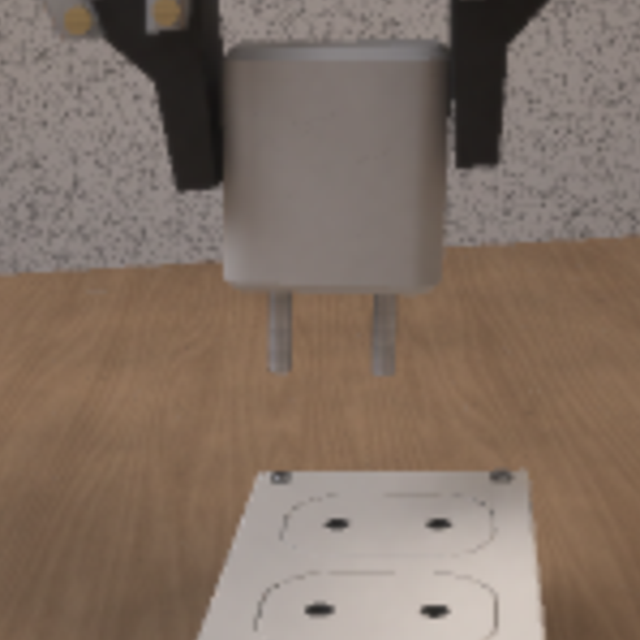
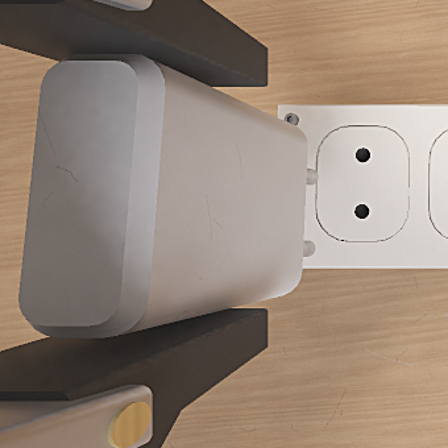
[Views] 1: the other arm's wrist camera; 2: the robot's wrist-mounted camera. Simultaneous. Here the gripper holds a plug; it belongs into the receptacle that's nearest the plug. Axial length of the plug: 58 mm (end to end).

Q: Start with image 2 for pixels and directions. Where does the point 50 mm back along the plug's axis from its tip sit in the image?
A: [136, 195]
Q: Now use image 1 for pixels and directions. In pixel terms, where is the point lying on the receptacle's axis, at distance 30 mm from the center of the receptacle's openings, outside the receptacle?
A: [384, 370]
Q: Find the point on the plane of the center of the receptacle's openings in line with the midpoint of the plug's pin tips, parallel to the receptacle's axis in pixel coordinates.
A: [336, 519]
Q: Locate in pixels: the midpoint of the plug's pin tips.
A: [330, 372]
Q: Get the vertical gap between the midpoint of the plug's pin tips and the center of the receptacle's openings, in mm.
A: 29 mm
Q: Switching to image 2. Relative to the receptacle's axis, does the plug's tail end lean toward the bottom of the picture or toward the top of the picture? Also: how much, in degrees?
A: Up, 3°
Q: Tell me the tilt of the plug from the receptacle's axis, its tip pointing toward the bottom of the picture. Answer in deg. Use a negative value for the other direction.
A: 3
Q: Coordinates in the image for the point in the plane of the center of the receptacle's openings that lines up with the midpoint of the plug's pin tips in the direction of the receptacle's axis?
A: [355, 212]
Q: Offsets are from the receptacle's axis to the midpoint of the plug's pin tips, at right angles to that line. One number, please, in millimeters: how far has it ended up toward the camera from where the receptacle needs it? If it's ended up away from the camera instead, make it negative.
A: -2 mm
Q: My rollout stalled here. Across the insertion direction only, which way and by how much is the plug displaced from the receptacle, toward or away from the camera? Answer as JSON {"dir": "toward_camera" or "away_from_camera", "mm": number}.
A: {"dir": "away_from_camera", "mm": 2}
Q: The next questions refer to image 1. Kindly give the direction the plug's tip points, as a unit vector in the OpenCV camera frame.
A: [0.02, 0.93, 0.37]
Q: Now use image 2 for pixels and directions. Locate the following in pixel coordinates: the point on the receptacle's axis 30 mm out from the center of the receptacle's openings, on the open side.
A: [317, 175]
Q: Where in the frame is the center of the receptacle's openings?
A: [362, 183]
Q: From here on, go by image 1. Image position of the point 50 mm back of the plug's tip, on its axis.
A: [336, 92]
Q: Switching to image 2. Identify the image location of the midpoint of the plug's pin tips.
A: [310, 212]
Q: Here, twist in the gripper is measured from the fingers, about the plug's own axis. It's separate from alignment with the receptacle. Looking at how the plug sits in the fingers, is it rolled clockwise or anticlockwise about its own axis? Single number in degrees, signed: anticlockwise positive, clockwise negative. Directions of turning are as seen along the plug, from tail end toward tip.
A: 0
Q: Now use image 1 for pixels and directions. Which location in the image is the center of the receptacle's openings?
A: [387, 524]
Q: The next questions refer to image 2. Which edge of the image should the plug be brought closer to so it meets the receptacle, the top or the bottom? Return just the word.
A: top
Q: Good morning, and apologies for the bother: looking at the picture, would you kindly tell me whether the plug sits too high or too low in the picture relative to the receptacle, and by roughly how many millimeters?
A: Too low, by 10 mm
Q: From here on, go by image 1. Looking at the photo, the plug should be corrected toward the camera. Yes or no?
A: Yes
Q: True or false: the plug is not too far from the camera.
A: False
